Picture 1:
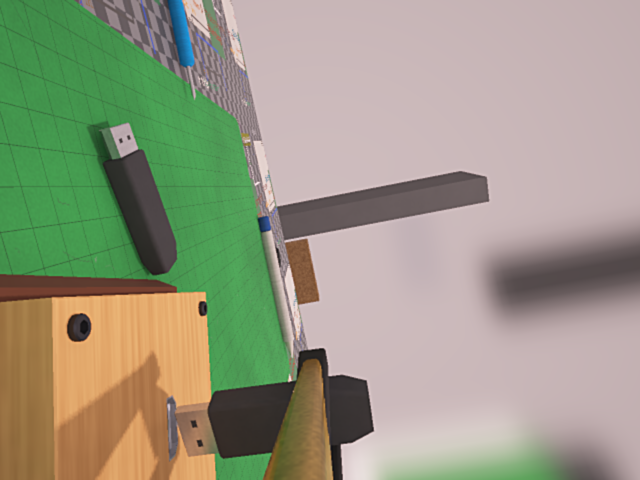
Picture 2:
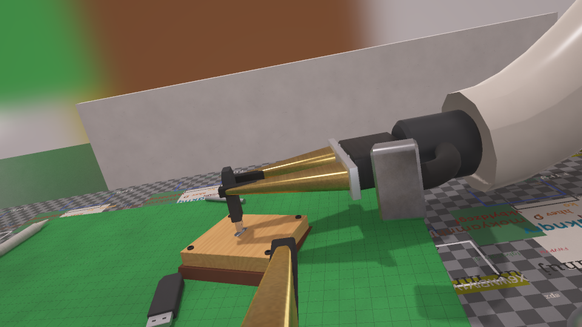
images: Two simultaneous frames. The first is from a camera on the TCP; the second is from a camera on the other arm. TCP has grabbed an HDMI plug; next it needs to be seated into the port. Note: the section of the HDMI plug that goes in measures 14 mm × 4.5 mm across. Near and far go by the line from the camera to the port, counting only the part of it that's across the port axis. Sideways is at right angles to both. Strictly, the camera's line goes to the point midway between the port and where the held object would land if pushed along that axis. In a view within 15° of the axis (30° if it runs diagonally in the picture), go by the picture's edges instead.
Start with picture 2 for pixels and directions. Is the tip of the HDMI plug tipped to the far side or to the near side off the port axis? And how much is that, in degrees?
Far side, 2°
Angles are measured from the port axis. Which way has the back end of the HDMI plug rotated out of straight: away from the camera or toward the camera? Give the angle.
Toward the camera, 2°
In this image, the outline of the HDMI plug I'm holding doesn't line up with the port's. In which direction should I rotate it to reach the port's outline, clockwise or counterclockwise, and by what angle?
Clockwise, 25°.
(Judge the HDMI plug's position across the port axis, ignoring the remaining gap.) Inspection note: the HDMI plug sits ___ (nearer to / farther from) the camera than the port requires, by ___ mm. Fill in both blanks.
Farther from, 1.1 mm
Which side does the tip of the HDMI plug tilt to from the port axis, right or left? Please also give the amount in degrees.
Right, 2°
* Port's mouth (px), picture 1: (172, 426)
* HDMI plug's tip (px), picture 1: (183, 429)
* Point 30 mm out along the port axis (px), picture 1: (286, 418)
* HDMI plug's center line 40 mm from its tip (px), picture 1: (335, 410)
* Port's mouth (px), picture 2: (240, 231)
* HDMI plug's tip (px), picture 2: (240, 228)
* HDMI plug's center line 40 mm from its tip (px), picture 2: (228, 180)
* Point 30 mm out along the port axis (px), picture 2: (233, 195)
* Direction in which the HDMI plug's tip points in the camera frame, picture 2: [0.17, 0.94, 0.30]
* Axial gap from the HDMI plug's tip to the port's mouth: 2.7 mm
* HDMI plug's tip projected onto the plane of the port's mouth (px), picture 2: (240, 231)
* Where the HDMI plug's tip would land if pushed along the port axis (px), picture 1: (173, 429)
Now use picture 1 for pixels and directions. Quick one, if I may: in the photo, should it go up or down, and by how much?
Up, 0.9 mm
